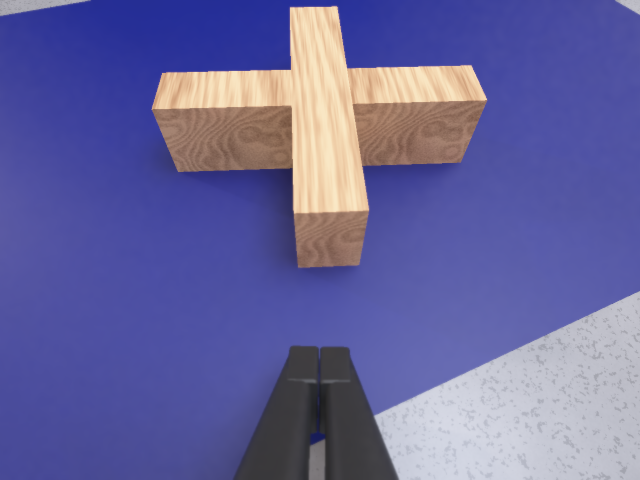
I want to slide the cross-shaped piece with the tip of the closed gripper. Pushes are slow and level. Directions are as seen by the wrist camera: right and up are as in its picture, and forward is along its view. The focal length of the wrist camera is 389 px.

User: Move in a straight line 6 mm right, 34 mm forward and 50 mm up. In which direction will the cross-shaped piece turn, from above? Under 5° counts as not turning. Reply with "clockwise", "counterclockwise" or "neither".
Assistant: neither

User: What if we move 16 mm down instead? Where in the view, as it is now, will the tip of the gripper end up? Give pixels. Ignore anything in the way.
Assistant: [319, 424]

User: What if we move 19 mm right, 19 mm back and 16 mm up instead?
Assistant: [394, 333]

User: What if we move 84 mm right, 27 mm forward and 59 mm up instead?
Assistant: [549, 184]

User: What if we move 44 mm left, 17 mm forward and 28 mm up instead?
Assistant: [188, 272]
